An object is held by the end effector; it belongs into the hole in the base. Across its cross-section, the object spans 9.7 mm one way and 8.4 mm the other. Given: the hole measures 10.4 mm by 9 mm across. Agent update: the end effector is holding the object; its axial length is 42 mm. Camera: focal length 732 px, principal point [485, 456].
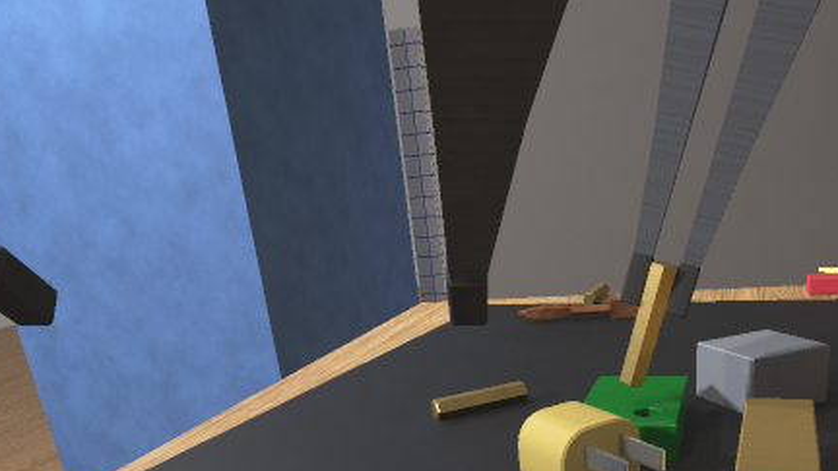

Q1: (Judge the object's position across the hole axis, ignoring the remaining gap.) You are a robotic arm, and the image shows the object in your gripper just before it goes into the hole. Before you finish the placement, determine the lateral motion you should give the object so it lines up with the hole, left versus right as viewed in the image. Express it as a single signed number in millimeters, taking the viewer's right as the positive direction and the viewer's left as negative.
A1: +5 mm
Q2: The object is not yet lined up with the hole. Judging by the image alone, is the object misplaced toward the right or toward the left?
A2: Toward the left
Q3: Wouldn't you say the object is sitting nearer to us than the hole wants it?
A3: No
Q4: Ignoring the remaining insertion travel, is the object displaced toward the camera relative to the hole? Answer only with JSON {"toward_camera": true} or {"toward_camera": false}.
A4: {"toward_camera": false}
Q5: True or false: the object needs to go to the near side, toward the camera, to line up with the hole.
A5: True
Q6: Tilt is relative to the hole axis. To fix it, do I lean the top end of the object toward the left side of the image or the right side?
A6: Left side
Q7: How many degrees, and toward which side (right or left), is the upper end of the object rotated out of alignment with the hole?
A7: 16° to the right
